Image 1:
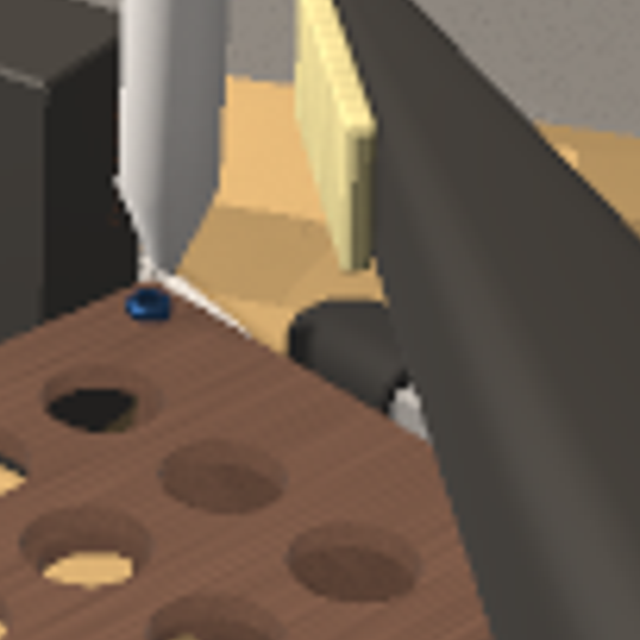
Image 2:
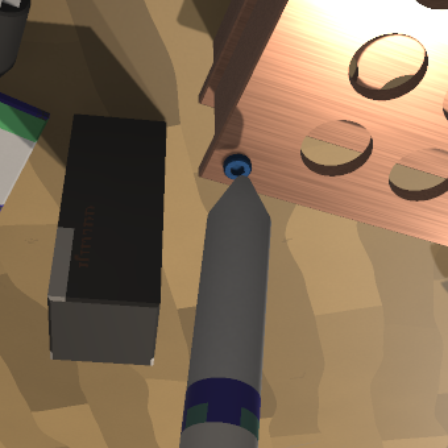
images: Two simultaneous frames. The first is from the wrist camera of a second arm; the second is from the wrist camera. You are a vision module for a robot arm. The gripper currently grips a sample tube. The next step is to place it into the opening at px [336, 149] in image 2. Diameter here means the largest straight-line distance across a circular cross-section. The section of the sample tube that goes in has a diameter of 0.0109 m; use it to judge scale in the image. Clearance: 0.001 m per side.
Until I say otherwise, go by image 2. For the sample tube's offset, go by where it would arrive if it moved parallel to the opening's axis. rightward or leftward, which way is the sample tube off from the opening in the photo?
leftward
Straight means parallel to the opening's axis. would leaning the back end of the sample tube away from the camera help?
no
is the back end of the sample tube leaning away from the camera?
yes
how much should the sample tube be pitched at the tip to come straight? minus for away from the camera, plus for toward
-1.7°
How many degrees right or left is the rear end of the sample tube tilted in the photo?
5.8° left.
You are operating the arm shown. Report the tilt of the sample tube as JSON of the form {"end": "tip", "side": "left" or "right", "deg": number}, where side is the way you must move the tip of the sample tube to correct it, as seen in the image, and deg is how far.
{"end": "tip", "side": "left", "deg": 5.8}
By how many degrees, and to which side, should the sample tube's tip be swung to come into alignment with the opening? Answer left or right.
5.8 degrees, left
